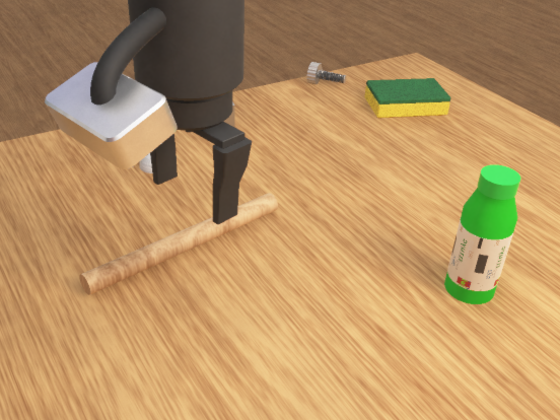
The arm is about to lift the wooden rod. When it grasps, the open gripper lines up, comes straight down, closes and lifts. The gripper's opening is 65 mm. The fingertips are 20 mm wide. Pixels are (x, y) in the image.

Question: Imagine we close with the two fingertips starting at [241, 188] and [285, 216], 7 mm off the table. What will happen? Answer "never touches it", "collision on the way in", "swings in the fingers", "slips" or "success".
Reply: success
